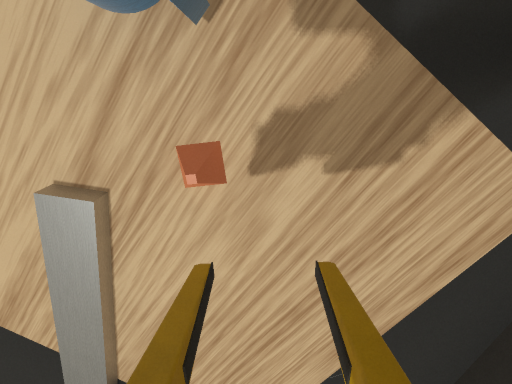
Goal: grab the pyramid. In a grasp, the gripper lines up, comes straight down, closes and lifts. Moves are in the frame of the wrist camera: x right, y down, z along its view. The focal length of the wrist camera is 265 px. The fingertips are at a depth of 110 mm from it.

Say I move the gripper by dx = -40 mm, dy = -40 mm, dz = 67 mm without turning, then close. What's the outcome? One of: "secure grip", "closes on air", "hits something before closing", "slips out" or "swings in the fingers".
secure grip
